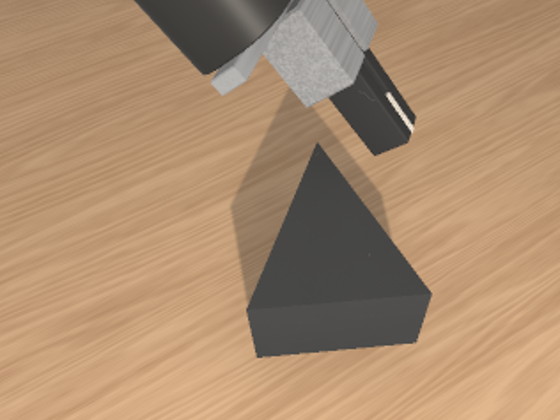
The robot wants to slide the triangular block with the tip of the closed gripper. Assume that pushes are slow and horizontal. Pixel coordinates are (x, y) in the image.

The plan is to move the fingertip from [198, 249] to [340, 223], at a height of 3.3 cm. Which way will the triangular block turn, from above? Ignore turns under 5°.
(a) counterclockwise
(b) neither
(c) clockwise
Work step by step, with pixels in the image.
In the image, it goes mostly right.
The center of mass is at [330, 270]. Projected to the push's height, it's at [331, 249].
The push's line passes above the center of mass.
Pushing right, above the center of mass, turns it clockwise.
Answer: c
